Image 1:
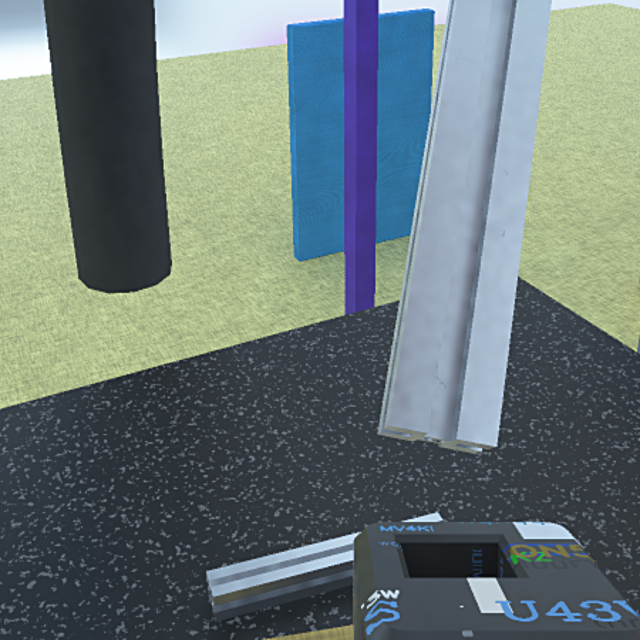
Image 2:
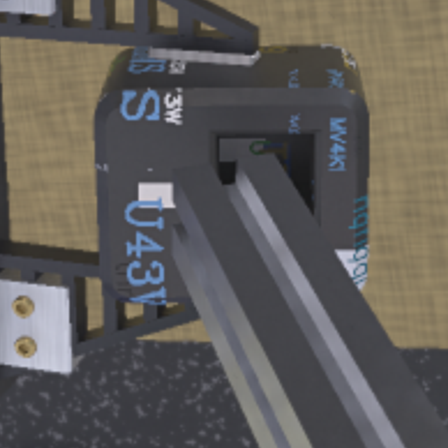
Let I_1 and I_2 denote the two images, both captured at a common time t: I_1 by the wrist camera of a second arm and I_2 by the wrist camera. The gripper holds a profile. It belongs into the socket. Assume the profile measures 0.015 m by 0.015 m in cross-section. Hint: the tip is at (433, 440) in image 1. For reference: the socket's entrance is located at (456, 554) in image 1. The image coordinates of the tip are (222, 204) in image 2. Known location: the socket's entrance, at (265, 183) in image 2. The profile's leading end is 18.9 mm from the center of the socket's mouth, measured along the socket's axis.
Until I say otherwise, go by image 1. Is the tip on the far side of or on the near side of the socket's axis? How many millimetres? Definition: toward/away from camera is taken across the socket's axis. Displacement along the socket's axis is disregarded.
Near side, 6.8 mm

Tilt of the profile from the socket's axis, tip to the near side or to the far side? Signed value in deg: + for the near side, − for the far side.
20

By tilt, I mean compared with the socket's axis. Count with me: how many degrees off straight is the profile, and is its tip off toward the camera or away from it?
20 degrees, toward the camera.

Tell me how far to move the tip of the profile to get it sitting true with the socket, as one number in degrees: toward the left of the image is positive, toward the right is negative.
-8°

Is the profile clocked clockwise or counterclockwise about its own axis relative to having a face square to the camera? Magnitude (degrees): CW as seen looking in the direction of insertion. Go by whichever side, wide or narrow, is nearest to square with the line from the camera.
Counterclockwise, 8°

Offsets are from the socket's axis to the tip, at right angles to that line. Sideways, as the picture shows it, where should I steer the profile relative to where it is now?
Further right

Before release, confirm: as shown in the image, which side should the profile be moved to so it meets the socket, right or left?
Right
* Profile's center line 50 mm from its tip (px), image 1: (478, 129)
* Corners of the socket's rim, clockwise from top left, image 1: (400, 536), (497, 536), (520, 575), (410, 575)
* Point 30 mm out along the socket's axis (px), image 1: (456, 356)
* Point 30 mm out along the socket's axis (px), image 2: (266, 265)
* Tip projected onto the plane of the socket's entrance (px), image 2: (225, 157)
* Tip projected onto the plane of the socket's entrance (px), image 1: (433, 570)

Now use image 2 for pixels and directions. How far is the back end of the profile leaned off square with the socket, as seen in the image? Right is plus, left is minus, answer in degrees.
18°

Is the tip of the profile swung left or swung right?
It's swung left.
